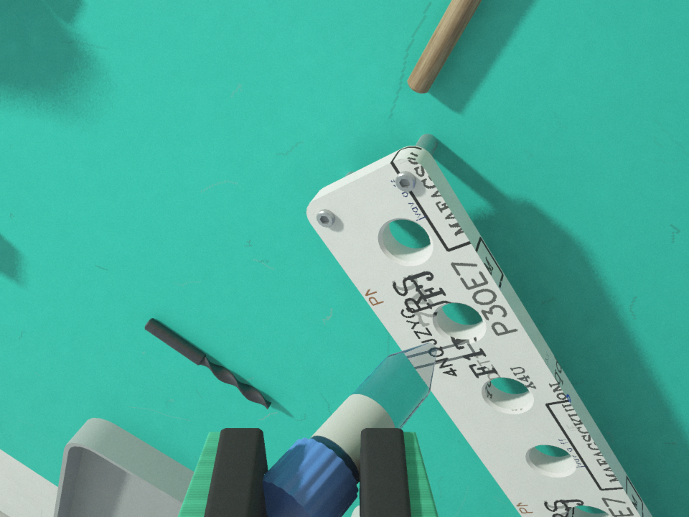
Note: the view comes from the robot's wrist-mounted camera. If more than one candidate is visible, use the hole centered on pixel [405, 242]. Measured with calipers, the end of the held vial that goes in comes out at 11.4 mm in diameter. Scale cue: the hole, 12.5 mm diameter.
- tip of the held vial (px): (431, 348)
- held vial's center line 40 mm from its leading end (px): (315, 481)
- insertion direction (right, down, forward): [0.35, -0.56, 0.75]
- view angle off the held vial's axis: 50°
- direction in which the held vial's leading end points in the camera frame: [0.59, -0.48, 0.65]
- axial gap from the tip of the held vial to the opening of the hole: 27.7 mm
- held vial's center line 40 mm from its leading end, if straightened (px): (373, 510)
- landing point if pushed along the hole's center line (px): (457, 273)
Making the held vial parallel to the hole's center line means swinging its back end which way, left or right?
right
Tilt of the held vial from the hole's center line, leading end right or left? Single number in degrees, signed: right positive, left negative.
16
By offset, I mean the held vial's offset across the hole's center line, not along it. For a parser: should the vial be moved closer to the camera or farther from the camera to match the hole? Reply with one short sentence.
It should be moved closer to the camera.
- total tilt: 16°
